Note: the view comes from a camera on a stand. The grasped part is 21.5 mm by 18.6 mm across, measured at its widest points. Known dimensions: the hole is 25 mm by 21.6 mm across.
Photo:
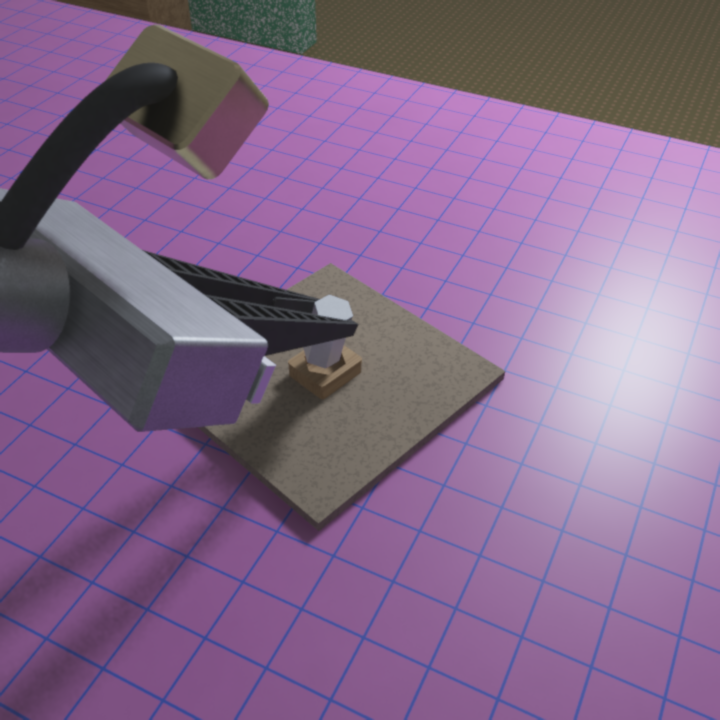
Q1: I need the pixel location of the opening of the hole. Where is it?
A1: (325, 360)
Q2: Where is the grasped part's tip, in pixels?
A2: (321, 354)
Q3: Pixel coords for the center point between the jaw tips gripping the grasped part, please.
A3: (336, 317)
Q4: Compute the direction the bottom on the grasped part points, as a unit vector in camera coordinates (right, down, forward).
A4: [-0.22, 0.65, 0.73]
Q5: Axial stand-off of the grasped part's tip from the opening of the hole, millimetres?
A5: 6.2 mm
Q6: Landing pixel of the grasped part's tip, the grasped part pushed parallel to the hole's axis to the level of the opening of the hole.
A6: (321, 362)
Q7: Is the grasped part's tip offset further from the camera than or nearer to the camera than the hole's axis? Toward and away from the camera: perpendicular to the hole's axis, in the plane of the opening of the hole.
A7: nearer
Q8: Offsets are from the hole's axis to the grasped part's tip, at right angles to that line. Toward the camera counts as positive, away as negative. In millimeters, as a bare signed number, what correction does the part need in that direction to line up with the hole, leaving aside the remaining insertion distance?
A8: -1.6
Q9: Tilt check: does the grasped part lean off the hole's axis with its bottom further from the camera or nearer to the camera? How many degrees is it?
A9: further, 5.3°
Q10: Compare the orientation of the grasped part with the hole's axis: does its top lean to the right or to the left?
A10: right
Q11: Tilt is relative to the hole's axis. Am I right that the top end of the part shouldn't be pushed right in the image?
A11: Yes
